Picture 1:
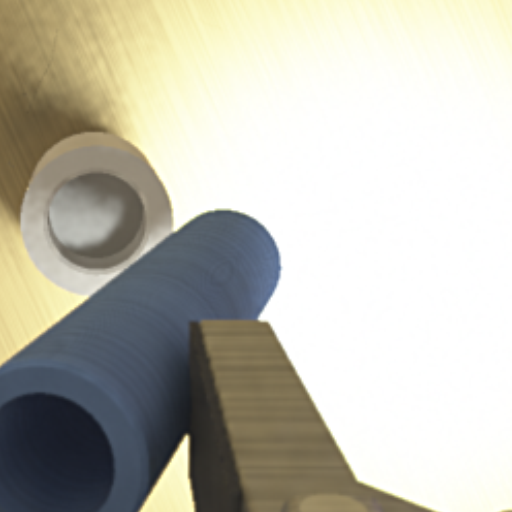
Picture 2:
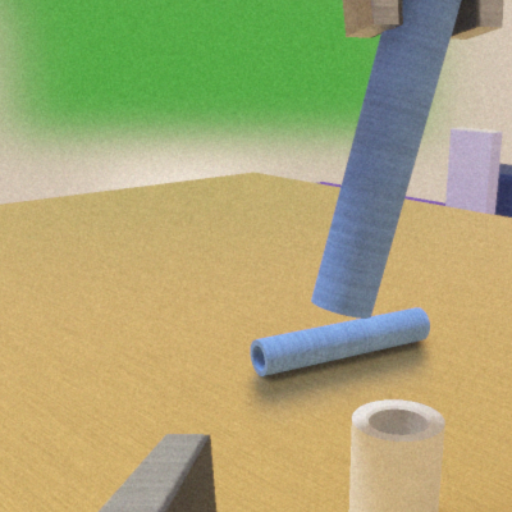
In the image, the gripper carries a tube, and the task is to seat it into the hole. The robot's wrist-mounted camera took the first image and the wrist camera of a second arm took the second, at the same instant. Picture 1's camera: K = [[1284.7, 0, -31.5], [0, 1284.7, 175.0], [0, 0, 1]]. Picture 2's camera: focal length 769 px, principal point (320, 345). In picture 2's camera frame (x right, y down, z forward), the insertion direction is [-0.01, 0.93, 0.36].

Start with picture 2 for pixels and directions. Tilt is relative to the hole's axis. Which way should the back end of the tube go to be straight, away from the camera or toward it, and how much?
Toward the camera, 7.5 degrees.
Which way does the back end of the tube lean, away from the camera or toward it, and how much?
Away from the camera, 7.5 degrees.
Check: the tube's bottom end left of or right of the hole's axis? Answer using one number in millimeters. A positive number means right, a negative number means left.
-18.4
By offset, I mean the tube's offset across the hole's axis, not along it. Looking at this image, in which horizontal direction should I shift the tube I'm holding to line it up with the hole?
To the right.
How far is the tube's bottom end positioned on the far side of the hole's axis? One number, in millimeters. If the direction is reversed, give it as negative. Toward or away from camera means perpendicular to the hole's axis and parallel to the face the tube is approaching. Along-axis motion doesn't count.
-7.0
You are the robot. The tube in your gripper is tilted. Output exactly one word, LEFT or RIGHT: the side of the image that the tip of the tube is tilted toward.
LEFT
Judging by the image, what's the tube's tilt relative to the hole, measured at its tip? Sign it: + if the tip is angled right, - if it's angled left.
-13.4°
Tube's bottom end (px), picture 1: (224, 264)
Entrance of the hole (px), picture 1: (97, 221)
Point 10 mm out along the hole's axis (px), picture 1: (97, 229)
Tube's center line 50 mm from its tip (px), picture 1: (160, 334)
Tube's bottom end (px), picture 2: (341, 308)
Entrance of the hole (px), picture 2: (398, 419)
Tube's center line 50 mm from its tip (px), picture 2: (388, 134)
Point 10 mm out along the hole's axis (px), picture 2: (399, 390)
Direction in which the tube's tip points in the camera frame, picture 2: [-0.25, 0.94, 0.25]
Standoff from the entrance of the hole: 38.4 mm
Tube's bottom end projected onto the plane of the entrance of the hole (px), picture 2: (338, 427)
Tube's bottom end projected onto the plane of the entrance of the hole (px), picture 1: (201, 230)
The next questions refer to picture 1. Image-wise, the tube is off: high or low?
Low
